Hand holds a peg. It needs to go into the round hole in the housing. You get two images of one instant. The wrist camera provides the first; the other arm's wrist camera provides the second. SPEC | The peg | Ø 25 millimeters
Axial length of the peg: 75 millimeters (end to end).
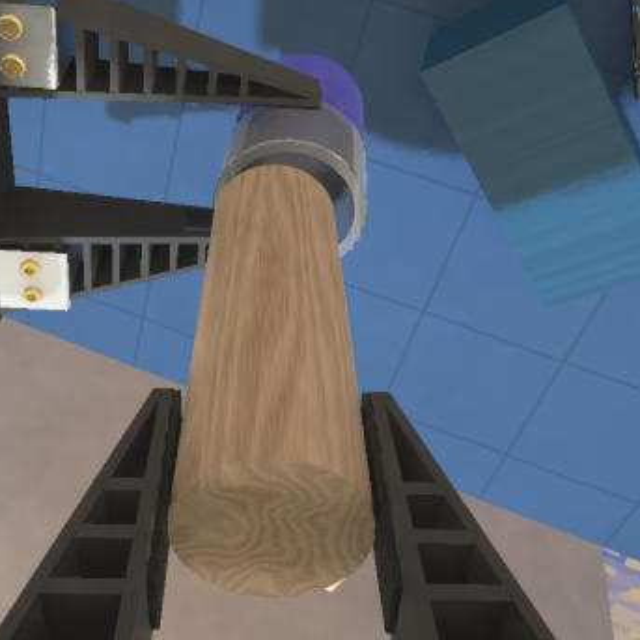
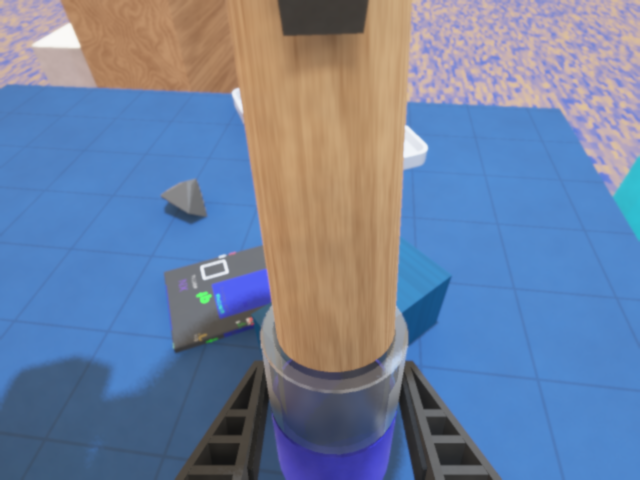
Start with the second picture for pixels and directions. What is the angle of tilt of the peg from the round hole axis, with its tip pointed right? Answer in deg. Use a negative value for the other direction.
2

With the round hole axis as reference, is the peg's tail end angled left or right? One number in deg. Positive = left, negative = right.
2

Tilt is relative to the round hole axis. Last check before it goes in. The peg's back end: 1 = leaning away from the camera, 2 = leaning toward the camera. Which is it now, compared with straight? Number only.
1

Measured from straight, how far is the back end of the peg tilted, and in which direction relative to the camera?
4°, away from the camera

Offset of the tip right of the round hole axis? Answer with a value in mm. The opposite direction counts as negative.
0.3

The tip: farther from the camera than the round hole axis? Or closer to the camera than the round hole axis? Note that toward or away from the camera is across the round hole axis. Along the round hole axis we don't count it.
closer
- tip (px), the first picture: (274, 218)
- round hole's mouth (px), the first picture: (289, 210)
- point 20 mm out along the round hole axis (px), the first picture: (282, 264)
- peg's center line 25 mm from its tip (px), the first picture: (273, 288)
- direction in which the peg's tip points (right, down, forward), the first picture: [0.02, -0.47, 0.88]
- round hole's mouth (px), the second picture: (333, 327)
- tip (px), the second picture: (335, 325)
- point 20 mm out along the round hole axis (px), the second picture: (334, 256)
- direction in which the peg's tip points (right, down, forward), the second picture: [0.05, 0.85, 0.52]
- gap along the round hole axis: 3.8 mm
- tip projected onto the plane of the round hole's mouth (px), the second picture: (335, 337)
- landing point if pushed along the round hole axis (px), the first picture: (275, 209)
